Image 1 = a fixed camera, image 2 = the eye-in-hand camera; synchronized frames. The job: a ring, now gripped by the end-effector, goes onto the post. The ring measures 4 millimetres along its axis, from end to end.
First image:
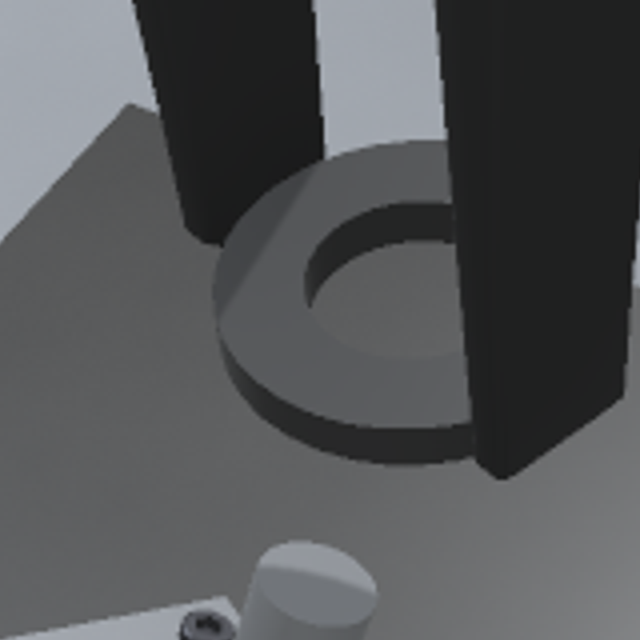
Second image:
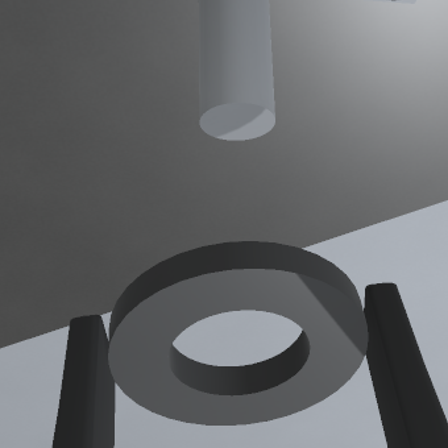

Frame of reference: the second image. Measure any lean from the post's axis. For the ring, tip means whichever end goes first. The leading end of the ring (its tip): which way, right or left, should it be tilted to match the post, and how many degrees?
Right, 4°
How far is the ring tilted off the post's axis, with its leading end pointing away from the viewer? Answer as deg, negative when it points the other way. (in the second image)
21
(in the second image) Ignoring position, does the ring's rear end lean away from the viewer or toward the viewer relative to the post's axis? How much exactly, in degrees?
toward, 21°
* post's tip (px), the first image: [317, 583]
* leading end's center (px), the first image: [417, 318]
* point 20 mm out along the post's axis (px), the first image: [384, 385]
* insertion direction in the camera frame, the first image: [-0.25, 0.74, 0.62]
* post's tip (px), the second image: [237, 122]
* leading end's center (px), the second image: [236, 325]
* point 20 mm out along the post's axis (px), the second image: [241, 268]
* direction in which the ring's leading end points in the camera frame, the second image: [-0.09, -0.67, 0.74]
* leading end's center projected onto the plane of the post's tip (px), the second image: [231, 122]
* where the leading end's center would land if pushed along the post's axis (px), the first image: [323, 590]
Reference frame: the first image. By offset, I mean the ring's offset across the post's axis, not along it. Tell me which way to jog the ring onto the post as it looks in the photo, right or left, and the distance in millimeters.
Left, 0.7 millimeters
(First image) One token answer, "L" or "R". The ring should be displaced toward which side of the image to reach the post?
L
